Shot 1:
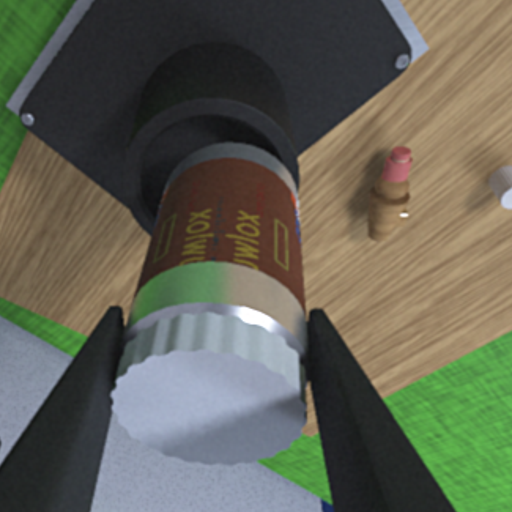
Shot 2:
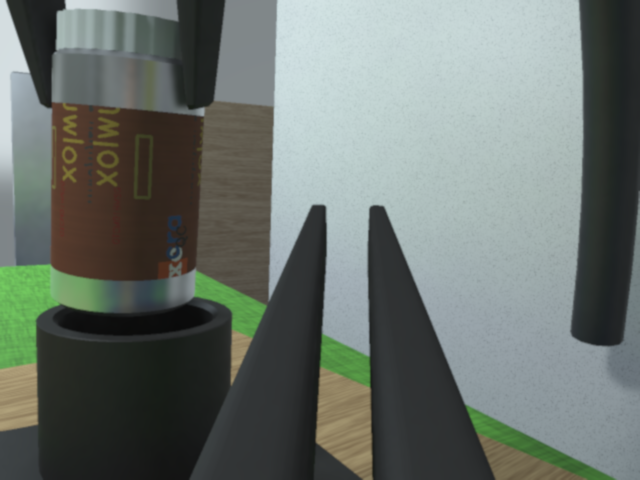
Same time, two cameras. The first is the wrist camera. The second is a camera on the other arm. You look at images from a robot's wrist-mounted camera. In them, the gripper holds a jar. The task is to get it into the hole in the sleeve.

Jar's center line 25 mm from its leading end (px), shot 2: (127, 233)
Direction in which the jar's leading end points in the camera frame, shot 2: [-0.09, 0.98, 0.18]
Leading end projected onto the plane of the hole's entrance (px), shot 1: (229, 198)
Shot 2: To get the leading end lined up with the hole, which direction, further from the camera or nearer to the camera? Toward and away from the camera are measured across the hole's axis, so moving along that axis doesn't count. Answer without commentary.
Nearer
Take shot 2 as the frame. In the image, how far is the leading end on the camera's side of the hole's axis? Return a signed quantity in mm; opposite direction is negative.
-7.8
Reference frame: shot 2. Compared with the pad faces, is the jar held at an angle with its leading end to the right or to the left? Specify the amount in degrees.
Left, 3.8°
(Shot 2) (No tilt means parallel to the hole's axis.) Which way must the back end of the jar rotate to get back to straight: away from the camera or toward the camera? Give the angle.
Away from the camera, 4.2°
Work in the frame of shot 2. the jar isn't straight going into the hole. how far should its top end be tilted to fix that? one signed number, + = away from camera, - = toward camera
+4.2°
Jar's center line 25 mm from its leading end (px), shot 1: (225, 242)
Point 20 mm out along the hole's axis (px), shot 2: (138, 261)
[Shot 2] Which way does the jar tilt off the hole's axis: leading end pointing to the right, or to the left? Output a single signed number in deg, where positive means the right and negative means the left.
-1.8
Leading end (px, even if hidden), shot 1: (229, 205)
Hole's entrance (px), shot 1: (209, 188)
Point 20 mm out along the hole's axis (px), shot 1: (208, 218)
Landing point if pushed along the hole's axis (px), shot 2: (125, 308)
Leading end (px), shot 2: (125, 296)
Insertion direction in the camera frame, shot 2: [-0.04, 0.99, 0.12]
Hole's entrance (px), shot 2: (138, 313)
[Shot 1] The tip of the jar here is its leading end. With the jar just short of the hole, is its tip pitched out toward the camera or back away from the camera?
Back away from the camera
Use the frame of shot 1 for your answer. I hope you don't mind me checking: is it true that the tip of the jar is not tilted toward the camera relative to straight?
Yes
